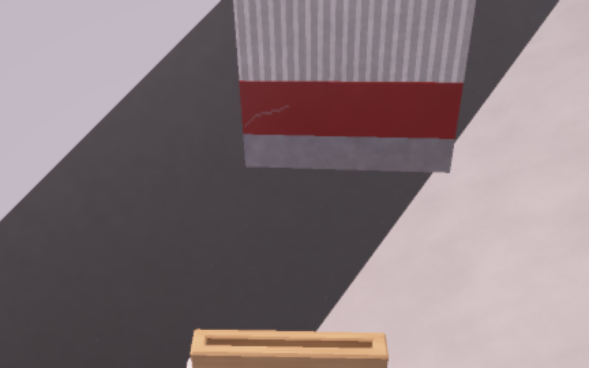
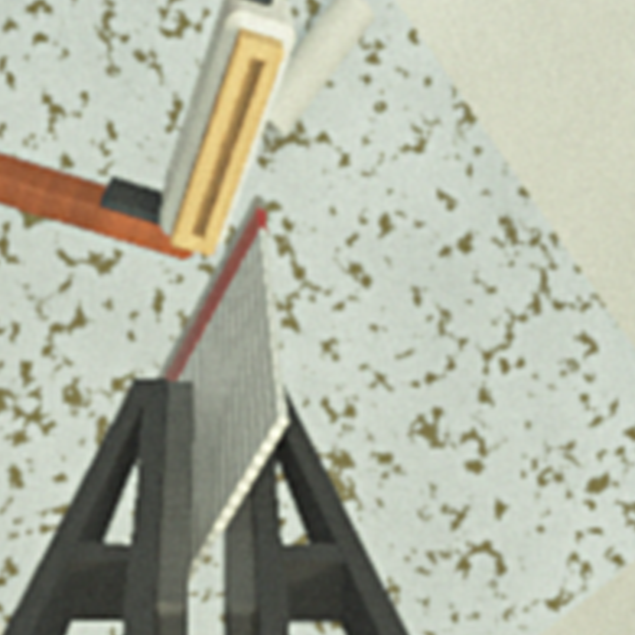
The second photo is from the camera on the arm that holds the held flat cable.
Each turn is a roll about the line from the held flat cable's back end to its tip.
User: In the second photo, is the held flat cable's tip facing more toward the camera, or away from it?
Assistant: away
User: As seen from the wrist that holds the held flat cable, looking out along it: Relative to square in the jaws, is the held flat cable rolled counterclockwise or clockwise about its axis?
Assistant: clockwise
